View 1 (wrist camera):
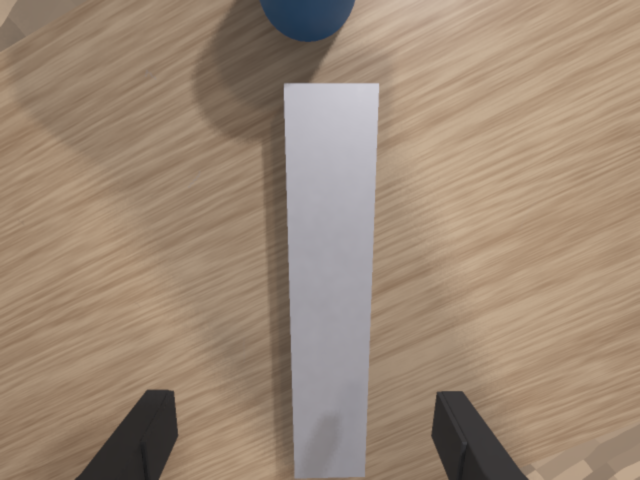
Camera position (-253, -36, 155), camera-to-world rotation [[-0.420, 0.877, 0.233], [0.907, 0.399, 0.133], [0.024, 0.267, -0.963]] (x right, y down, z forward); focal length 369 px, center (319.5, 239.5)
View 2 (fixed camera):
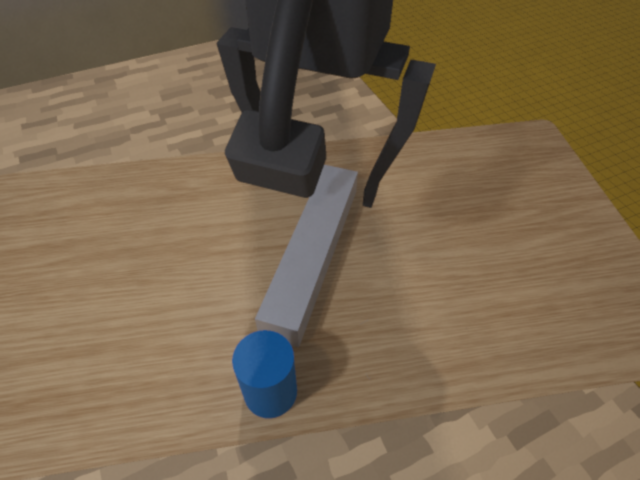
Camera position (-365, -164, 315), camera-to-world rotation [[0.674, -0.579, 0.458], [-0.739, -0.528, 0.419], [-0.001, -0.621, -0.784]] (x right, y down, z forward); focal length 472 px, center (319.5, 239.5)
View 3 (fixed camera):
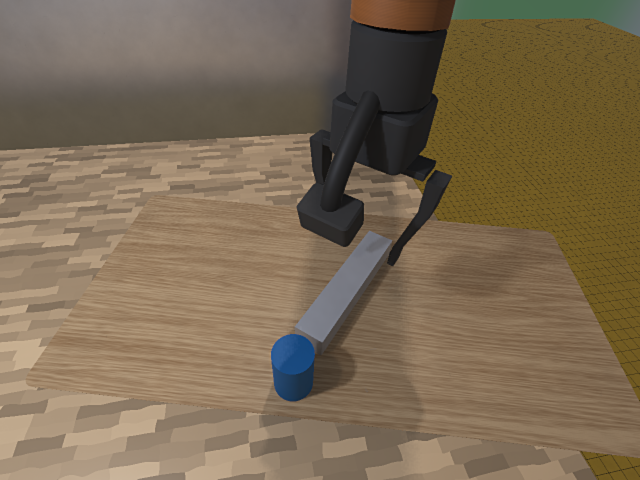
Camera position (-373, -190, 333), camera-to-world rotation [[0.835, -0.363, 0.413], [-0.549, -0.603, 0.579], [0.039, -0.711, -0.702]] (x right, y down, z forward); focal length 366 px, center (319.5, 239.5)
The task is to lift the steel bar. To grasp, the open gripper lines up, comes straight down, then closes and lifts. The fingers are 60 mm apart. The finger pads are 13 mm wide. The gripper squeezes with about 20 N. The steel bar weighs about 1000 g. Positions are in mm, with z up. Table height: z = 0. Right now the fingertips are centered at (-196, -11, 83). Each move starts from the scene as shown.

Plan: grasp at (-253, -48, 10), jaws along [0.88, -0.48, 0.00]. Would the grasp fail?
Yes.

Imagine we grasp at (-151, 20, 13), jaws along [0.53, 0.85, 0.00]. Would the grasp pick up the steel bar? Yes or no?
No

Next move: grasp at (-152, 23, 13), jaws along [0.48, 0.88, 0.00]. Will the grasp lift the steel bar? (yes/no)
no

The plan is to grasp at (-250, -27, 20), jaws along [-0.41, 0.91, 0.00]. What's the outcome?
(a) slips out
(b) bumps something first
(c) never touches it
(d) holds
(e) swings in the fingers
e

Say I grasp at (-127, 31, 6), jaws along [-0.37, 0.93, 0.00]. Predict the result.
It swings in the fingers, since they grip too far from its center of mass.
